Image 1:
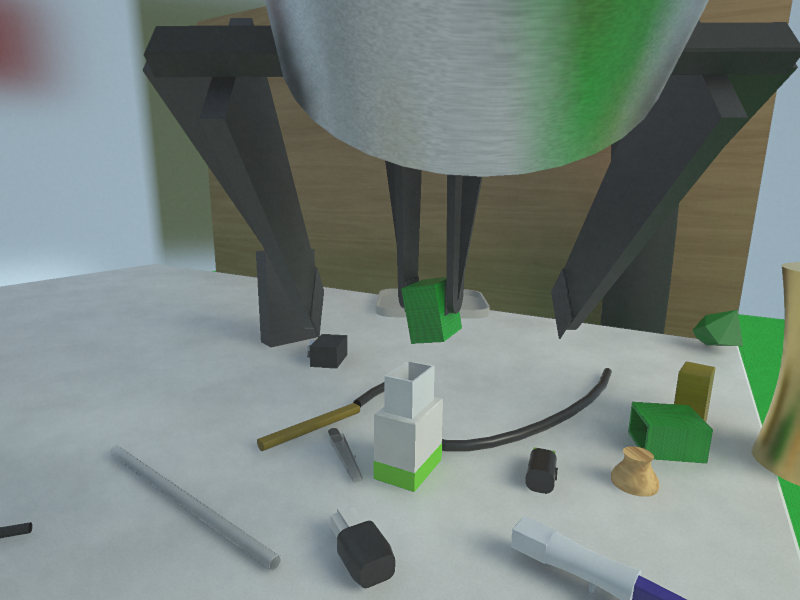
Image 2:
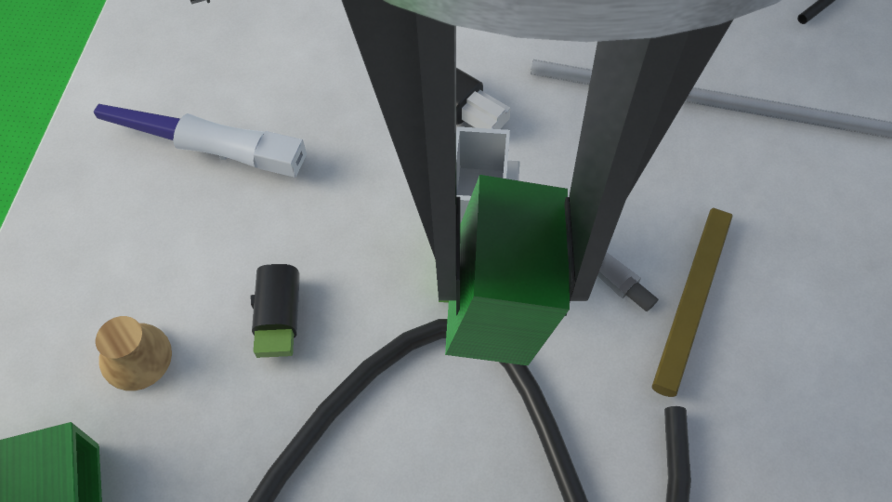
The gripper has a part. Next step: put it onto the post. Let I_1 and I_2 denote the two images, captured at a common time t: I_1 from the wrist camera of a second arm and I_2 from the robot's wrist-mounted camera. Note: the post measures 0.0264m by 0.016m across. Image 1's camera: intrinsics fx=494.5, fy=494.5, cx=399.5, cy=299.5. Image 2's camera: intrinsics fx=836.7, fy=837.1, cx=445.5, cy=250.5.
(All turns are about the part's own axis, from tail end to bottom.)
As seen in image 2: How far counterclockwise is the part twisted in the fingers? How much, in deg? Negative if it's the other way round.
-3
